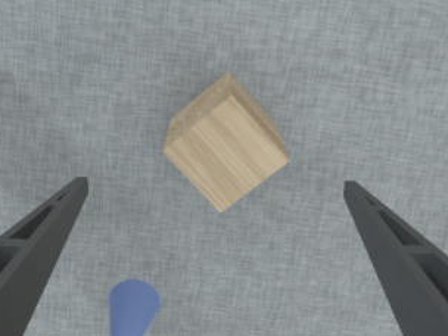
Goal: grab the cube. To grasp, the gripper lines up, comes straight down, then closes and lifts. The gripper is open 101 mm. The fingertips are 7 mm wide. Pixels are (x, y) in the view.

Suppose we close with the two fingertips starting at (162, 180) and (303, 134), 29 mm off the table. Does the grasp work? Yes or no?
Yes
